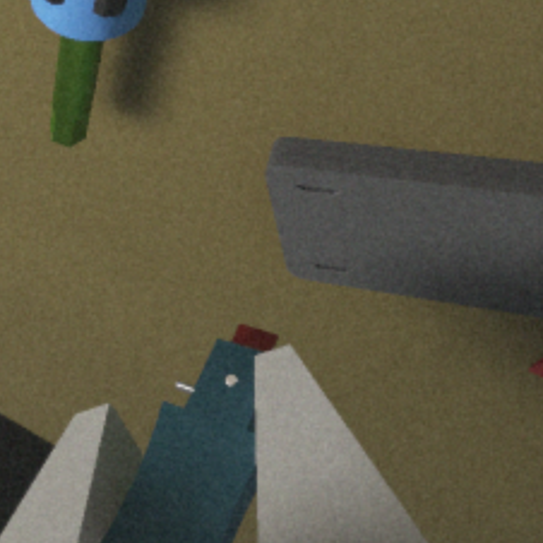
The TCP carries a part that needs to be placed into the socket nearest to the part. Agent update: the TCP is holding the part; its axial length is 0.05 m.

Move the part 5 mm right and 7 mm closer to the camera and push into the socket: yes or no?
No. Tilt the part's back end 8° right and 11° farther from the camera, pivoting on its tip. Then make that move, and push it straight in.

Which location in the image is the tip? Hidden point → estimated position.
[259, 330]

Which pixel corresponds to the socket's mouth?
[317, 190]

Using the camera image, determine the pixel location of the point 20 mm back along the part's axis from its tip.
[216, 430]

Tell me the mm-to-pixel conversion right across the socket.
5.2

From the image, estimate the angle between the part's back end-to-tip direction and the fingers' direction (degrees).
26

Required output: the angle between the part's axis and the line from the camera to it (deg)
55

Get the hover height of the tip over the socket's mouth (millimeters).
27

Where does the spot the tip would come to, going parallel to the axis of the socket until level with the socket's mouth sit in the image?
[290, 203]
